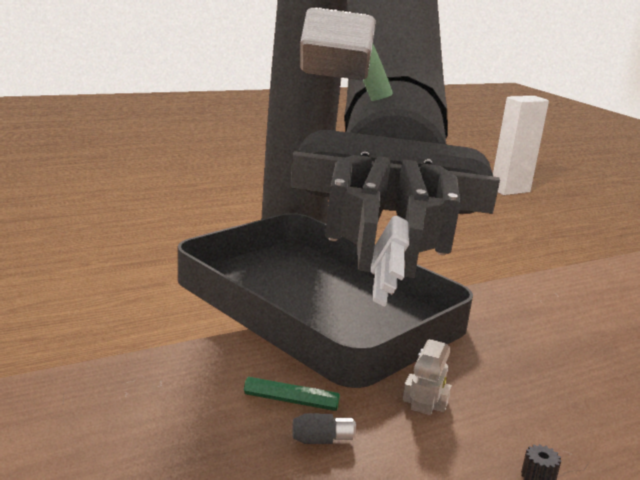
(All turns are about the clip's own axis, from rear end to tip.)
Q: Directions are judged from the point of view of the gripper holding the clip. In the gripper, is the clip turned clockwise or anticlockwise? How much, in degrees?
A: Anticlockwise, 21 deg
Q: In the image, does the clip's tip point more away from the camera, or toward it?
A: Toward
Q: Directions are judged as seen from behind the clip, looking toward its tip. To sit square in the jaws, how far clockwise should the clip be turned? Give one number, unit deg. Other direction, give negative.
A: 21
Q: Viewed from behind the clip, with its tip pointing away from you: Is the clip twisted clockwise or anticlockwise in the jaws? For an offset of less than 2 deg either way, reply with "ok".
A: Anticlockwise
